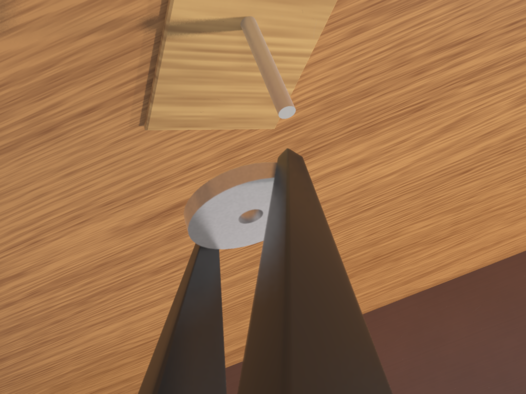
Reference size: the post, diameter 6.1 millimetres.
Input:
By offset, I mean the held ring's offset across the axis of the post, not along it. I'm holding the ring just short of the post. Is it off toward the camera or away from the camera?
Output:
It's off toward the camera.
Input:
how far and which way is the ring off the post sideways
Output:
20.6 mm left
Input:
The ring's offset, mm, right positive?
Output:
-20.6 mm
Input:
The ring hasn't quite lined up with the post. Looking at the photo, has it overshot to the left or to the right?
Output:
It has overshot to the left.
